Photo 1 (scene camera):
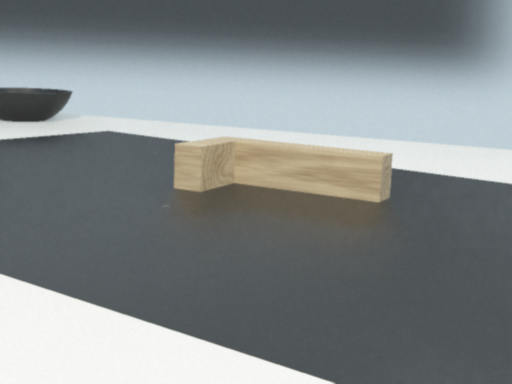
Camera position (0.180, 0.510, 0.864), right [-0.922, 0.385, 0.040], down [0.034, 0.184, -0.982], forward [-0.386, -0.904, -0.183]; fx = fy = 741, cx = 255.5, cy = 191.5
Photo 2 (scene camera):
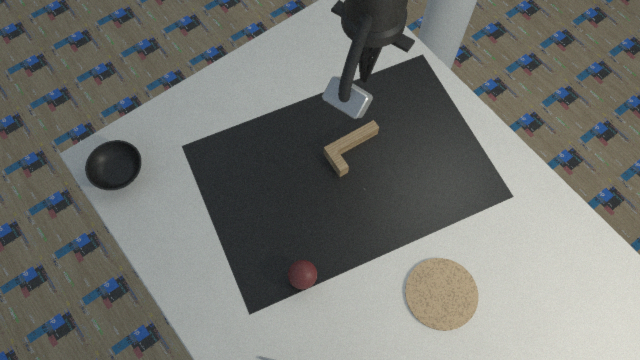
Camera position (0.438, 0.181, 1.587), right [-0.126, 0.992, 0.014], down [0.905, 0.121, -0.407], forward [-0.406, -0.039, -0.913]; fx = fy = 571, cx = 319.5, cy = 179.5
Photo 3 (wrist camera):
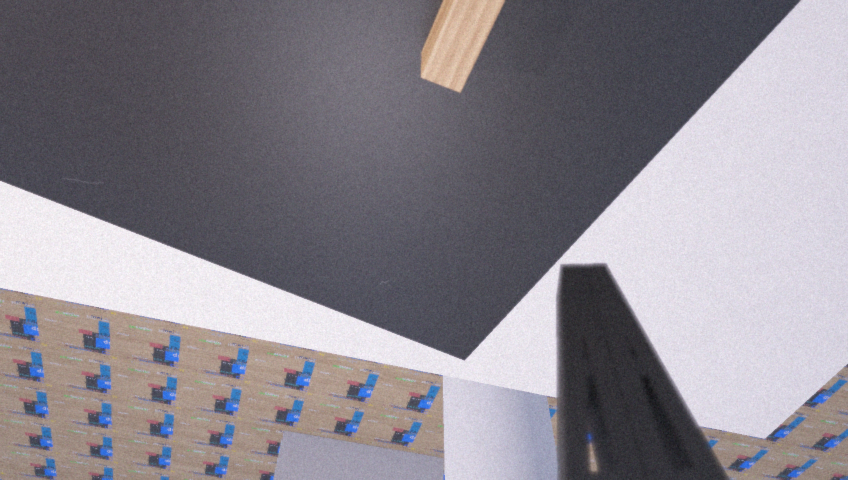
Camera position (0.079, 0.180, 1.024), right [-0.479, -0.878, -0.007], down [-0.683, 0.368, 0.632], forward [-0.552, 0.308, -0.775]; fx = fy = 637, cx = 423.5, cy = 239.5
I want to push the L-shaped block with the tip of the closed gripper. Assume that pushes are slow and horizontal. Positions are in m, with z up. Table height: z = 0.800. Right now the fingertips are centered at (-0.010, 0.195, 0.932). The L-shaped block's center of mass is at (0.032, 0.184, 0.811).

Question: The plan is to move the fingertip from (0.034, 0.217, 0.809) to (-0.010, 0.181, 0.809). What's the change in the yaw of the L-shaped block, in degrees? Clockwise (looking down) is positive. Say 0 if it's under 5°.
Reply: -42
